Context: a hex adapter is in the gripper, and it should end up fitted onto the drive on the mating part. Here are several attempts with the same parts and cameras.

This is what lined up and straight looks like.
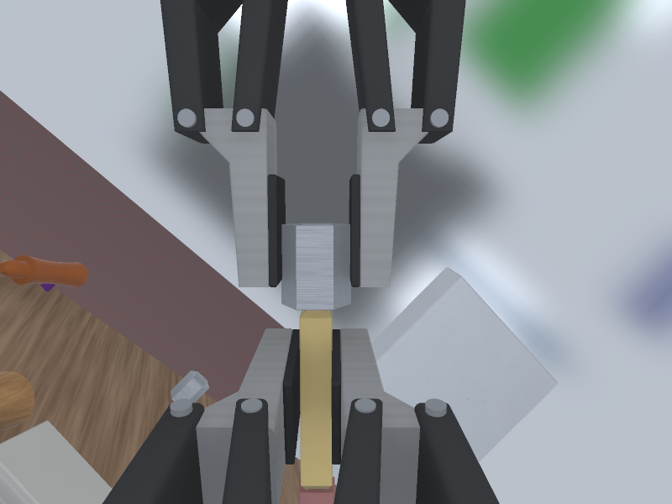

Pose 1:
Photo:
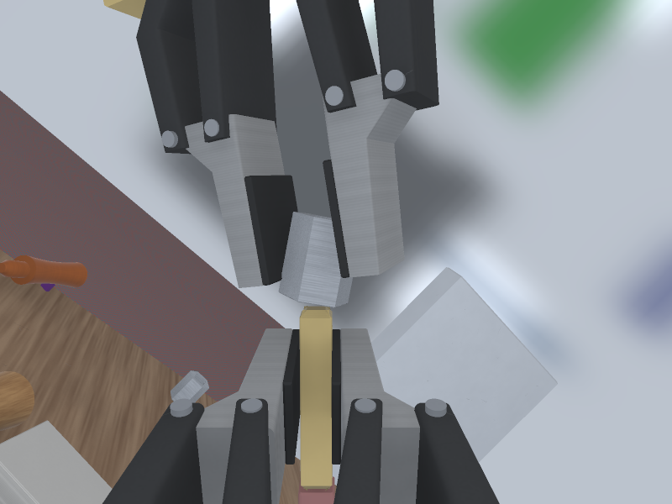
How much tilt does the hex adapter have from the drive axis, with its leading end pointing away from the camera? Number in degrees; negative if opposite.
1

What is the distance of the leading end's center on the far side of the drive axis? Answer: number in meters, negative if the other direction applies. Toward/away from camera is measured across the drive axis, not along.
-0.0021

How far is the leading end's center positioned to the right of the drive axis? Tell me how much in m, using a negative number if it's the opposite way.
-0.0009

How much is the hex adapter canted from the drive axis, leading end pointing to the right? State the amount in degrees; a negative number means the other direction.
-11
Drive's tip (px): [316, 308]
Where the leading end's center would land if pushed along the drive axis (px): [313, 309]
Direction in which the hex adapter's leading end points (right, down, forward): [-0.19, 0.98, 0.10]
